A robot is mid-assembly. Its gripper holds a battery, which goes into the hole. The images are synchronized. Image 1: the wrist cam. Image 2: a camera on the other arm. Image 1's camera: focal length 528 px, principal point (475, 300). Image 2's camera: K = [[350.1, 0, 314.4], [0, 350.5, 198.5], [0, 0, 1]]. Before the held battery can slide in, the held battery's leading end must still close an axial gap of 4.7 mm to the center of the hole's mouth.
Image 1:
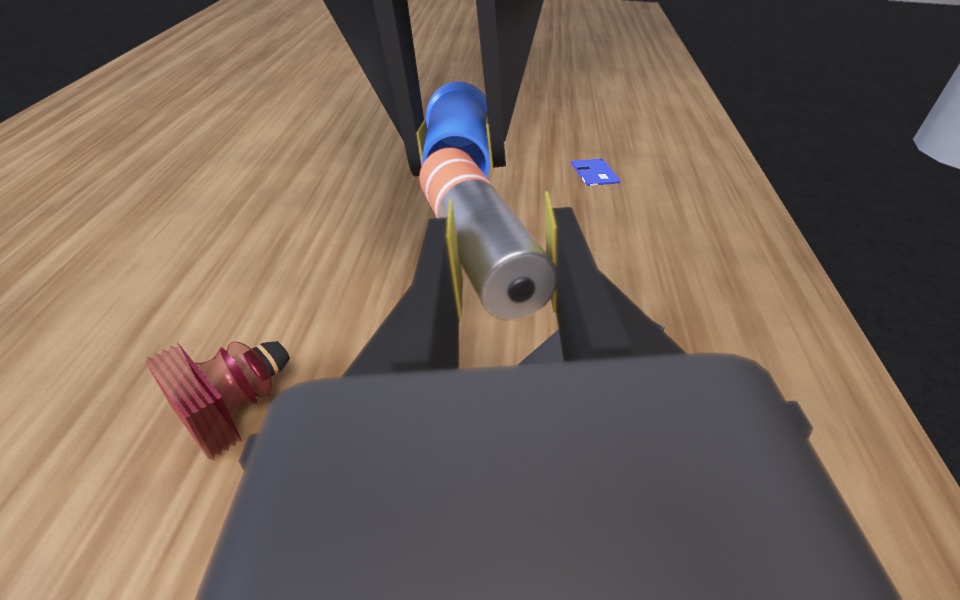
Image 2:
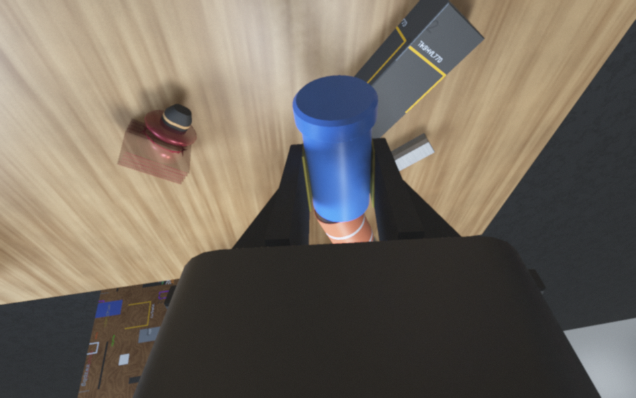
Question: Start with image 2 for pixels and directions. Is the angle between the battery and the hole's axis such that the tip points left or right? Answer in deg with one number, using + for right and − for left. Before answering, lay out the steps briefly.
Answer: Tip at (334, 205)
20 mm back along its center line: (350, 232)
If it were straight, that would be at (337, 233)
The difference has a component of 13.1 px right
At about 2.26 px/mm, that's 13.1 / 2.26 = 5.8 mm
Its tail end leans asin(5.8 / 20) = 17° that way, so its tip points left
Final answer: -17
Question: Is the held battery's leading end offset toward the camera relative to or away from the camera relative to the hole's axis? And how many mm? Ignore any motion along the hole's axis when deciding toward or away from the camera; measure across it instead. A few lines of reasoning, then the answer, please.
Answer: Image 2: tip at (334, 205), hole at (341, 199)
Image 1: tip at (447, 176), hole at (456, 165)
Let g be the gap along the axis, d the offset away from image 2's camera, and s the offset to the right in image 2
s ≈ -2.6 mm
In image 2 it looks 2.1 mm out along the axis: 0.64 g - 0.76 d - 0.01 s = 2.1
In image 1 it looks 3.5 mm out along the axis: 0.42 g + 0.89 d - 0.17 s = 3.5
Solving: g = 4.7 mm, d = 1.2 mm
Final answer: 1.2 mm away
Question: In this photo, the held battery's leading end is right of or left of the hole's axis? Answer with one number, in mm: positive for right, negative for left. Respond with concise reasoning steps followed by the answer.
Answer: Tip at (334, 205), hole at (341, 199)
Gap along the axis ≈ 4.7 mm
Pushed straight in, it lands at (334, 197)
Its miss has a component of 6.8 px left
Scale that way ≈ 2.57 px/mm
Offset = 6.8 / 2.57 = 2.6 mm
Final answer: -2.6
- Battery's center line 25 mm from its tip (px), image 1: (469, 210)
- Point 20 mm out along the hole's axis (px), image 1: (454, 194)
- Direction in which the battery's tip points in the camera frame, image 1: [-0.29, -0.56, 0.78]
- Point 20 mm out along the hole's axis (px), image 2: (343, 229)
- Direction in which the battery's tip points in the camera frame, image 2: [-0.38, -0.61, -0.69]
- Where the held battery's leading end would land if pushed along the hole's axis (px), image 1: (448, 169)
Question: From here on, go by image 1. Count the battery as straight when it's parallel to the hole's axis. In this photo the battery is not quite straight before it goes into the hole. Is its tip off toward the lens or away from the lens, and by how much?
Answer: Away from the lens, 5°
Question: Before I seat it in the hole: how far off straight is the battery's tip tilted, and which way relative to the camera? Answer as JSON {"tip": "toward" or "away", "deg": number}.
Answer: {"tip": "away", "deg": 5}
